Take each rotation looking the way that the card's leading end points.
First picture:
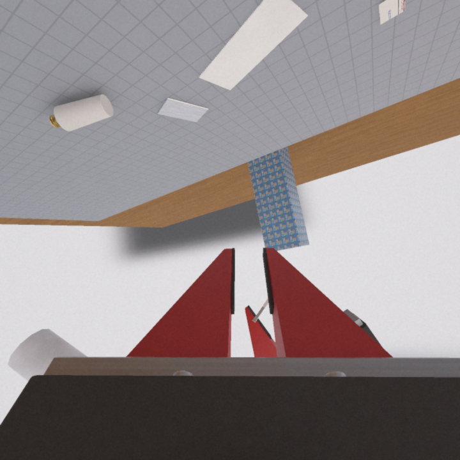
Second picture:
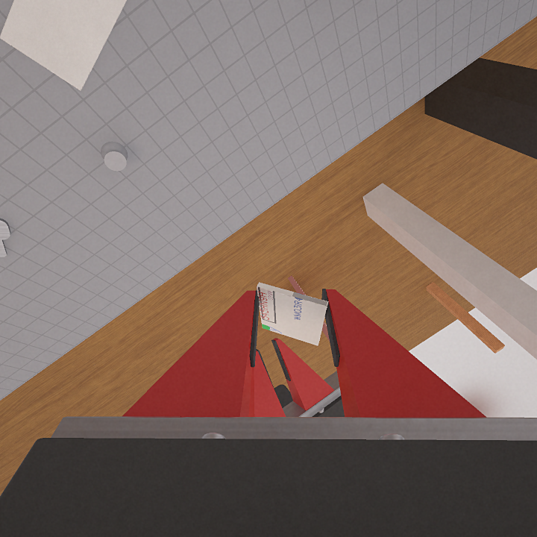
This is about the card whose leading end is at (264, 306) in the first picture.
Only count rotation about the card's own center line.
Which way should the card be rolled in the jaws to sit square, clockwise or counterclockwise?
counterclockwise

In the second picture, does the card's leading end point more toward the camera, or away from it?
away
